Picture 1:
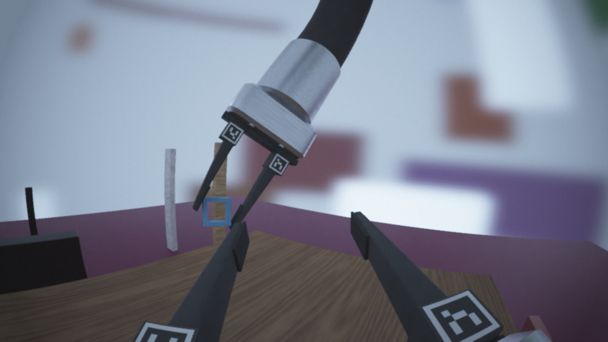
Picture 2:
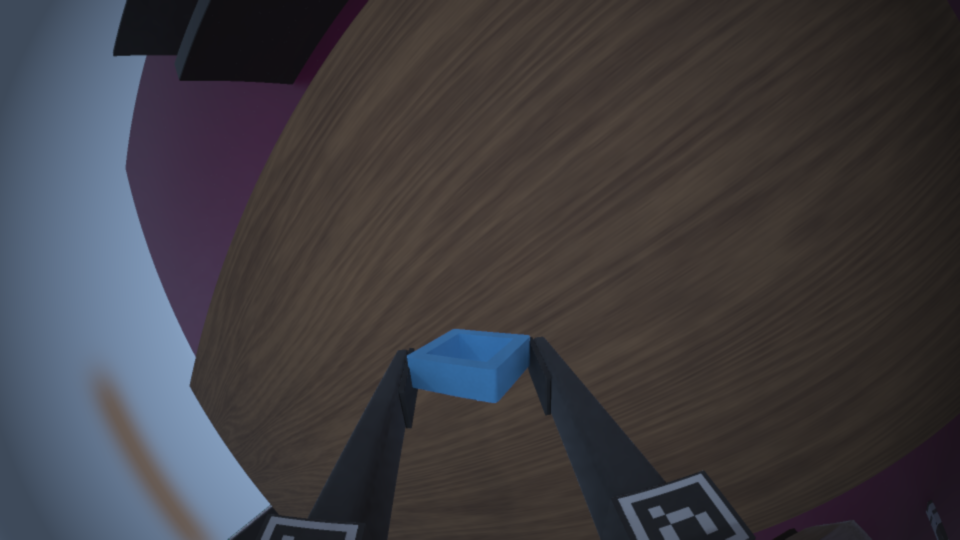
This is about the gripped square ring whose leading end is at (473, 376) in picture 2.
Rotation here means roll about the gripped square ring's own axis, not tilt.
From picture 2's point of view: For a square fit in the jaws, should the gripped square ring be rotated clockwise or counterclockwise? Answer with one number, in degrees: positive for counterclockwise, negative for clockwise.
29
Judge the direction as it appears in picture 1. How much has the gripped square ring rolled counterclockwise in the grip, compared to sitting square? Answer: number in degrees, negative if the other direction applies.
29
